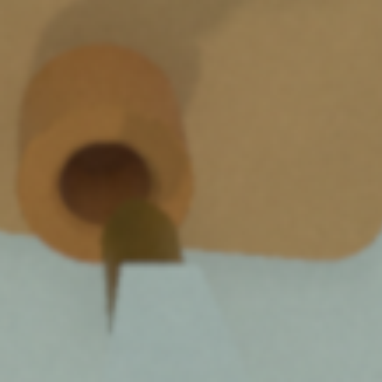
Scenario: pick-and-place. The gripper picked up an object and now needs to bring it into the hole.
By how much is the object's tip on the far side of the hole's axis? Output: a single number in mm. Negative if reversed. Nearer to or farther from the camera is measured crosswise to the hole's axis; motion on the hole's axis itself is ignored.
2.8
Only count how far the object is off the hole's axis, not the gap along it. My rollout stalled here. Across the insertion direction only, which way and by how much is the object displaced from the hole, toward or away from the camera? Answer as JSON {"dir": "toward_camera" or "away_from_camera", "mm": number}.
{"dir": "away_from_camera", "mm": 2.8}
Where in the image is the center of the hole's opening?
(105, 188)
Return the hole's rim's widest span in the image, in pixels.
94 px
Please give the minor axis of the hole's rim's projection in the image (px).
84 px
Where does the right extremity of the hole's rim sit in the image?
(152, 182)
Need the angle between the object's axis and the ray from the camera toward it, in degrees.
27.1 deg
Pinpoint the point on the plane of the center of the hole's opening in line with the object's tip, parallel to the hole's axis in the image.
(134, 205)
